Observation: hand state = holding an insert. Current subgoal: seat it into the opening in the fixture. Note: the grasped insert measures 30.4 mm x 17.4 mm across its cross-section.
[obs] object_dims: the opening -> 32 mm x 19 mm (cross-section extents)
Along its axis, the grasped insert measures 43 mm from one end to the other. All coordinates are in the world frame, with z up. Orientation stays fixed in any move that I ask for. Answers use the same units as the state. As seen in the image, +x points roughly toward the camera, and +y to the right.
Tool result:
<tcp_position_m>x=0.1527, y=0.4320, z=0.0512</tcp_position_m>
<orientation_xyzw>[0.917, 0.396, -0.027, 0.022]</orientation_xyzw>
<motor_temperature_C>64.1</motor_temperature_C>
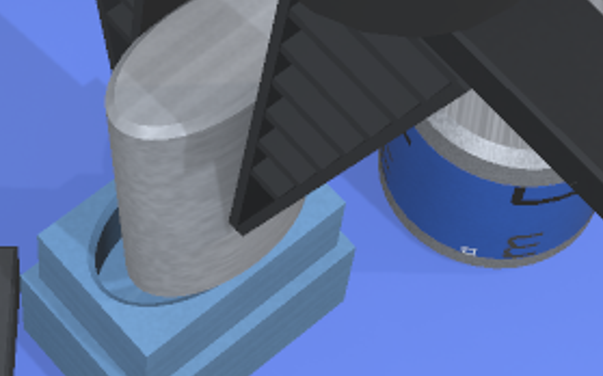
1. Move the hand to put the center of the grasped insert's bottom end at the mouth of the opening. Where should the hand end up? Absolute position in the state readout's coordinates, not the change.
x=0.1518, y=0.4284, z=0.0503
